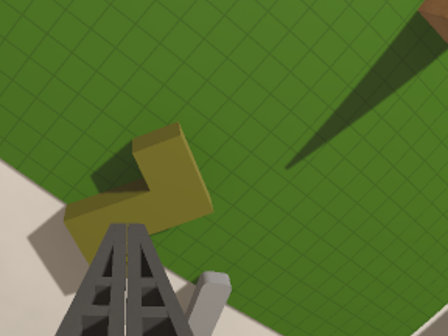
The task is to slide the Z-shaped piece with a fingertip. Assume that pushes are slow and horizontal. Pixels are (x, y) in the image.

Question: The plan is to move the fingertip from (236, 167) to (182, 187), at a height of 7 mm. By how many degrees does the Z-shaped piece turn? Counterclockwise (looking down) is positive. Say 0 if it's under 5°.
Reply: 0
